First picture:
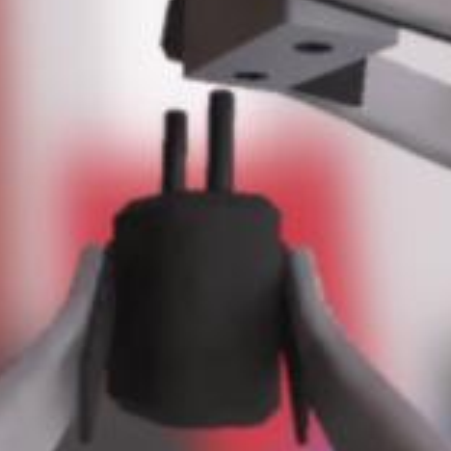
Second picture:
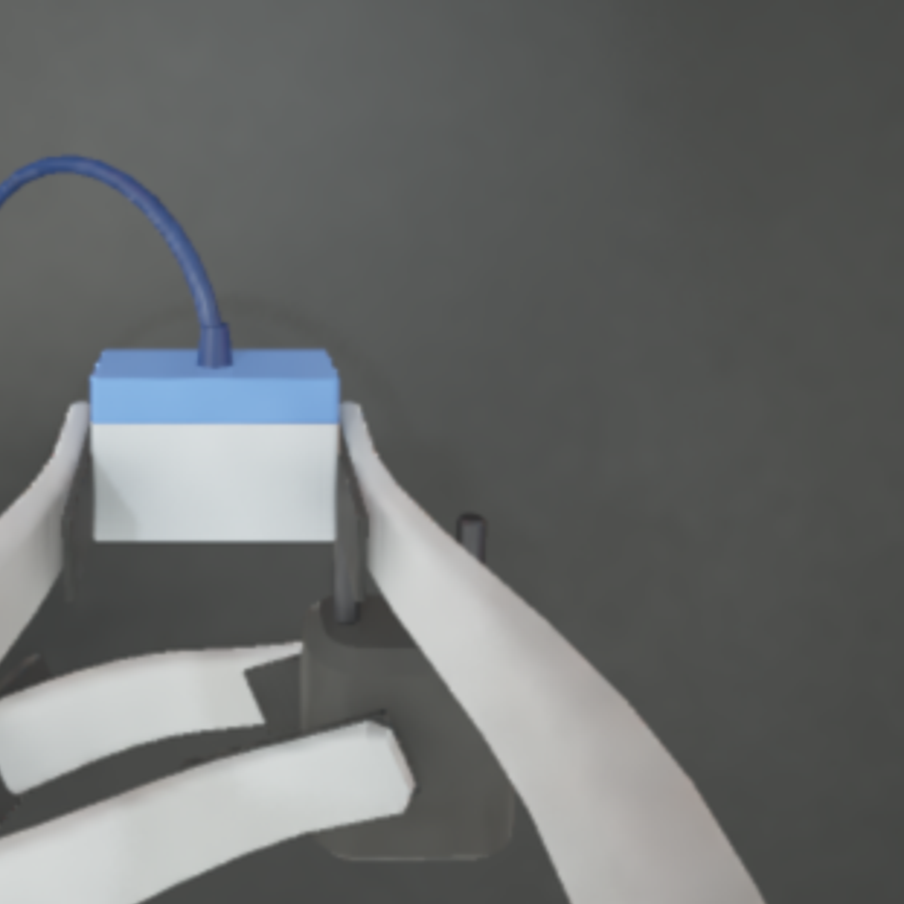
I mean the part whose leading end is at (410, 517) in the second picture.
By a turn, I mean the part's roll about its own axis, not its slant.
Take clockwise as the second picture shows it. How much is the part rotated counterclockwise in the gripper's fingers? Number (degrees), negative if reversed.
24
